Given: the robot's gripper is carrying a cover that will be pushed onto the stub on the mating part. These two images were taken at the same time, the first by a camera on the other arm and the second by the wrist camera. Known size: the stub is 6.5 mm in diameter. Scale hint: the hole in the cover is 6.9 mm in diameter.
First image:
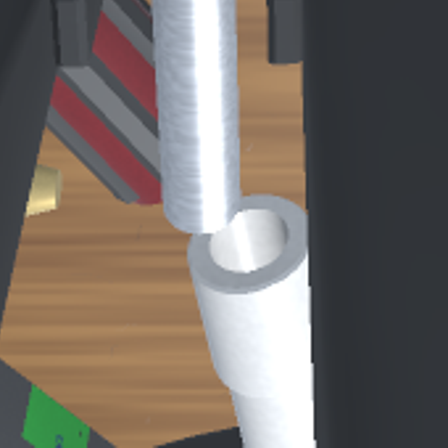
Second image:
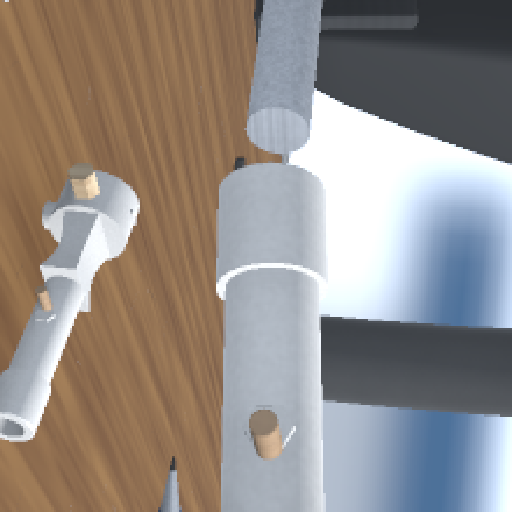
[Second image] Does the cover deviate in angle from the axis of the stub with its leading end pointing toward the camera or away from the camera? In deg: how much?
9° toward

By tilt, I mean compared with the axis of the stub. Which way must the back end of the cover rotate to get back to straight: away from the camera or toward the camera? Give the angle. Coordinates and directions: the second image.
Toward the camera, 9°

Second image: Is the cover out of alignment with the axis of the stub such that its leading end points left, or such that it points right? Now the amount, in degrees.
6° left

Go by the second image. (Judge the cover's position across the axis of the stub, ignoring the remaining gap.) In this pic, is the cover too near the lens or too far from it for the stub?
Too far
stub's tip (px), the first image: (201, 202)
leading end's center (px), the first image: (249, 239)
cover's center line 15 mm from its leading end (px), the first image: (280, 374)
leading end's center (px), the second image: (272, 190)
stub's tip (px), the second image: (277, 131)
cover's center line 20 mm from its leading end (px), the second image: (272, 371)
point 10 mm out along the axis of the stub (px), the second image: (269, 205)
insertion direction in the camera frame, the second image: [0.04, -0.82, 0.57]
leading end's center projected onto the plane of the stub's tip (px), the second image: (276, 157)
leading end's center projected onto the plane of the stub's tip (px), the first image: (248, 198)
